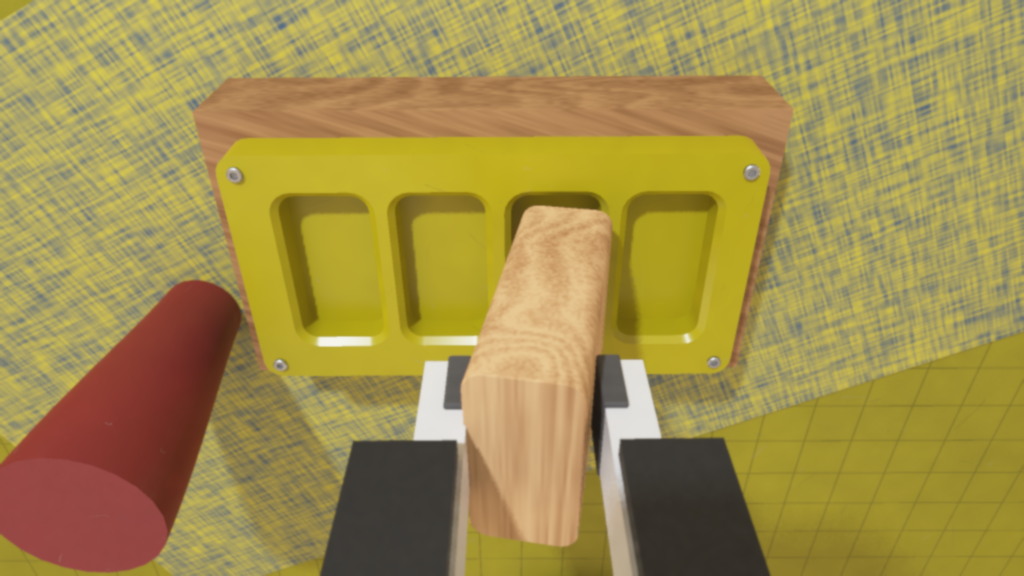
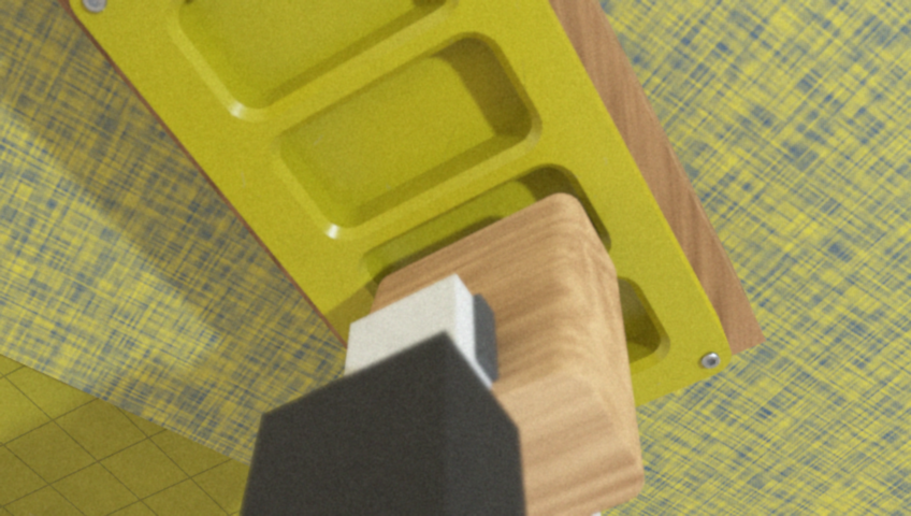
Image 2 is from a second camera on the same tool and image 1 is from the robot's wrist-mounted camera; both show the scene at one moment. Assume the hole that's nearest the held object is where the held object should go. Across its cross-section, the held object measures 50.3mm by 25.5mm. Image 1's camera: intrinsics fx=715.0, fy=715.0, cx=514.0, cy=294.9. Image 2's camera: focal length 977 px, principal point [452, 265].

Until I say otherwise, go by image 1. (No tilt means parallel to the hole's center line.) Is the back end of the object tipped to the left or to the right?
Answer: left

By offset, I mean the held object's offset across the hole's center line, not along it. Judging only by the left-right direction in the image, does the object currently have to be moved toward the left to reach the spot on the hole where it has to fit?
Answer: Yes

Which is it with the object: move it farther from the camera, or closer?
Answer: Move it farther from the camera, 1 mm.

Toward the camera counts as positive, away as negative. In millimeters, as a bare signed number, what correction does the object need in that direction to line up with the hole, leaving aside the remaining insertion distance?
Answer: -1
